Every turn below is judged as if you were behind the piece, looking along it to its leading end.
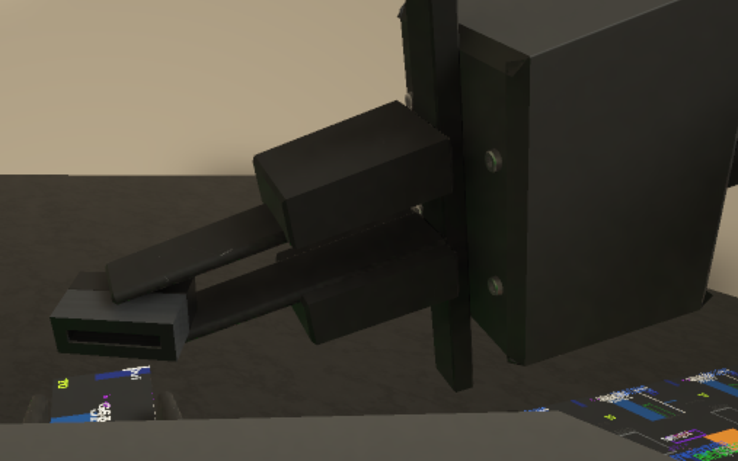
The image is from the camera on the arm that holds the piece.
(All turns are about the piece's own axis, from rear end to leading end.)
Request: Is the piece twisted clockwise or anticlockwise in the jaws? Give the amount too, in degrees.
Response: Anticlockwise, 8°
